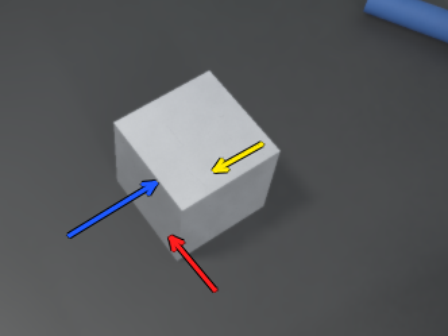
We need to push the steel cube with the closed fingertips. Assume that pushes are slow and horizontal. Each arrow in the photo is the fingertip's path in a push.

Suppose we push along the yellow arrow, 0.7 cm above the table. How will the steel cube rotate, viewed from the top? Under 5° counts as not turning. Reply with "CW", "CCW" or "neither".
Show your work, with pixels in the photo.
The push goes from (261, 144) to (215, 170).
In the photo, it goes mostly left.
The center of mass is at (193, 166). Projected to the push's height, it's at (190, 186).
The push's line passes through the center of mass.
Pushing left, through the center of mass, slides it with almost no turn.
Answer: neither
